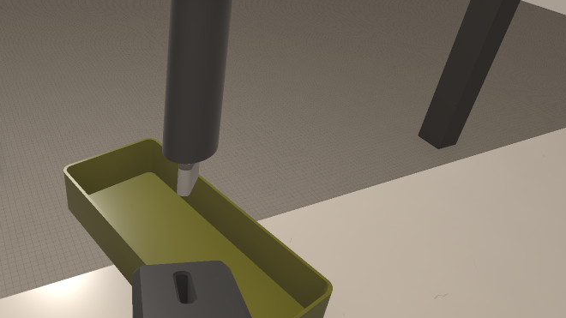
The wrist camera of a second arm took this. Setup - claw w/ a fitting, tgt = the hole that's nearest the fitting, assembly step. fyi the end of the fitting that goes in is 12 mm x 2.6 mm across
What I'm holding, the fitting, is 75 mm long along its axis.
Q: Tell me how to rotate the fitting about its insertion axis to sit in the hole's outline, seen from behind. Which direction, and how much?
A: Counterclockwise, 19.0 degrees
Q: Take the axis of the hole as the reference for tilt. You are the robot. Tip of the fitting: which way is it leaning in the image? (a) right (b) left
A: b
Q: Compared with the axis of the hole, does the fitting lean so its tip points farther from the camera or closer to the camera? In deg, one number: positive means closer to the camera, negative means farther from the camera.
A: -4.2
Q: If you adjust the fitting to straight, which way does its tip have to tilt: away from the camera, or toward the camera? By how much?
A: Toward the camera, 4.2 degrees
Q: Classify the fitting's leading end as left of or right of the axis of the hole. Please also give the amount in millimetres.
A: Right, 0.4 mm
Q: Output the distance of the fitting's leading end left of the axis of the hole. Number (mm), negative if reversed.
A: -0.4
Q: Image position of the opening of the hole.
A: (184, 286)
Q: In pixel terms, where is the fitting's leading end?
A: (188, 185)
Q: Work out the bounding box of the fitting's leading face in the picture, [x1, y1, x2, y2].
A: [176, 174, 198, 196]
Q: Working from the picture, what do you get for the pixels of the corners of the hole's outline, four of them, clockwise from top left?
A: (174, 272), (187, 271), (195, 301), (181, 302)
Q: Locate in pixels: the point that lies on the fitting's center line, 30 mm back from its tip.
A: (199, 35)
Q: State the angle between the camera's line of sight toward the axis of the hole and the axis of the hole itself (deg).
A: 58.9°
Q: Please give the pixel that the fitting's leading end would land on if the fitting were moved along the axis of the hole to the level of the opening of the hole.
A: (186, 287)
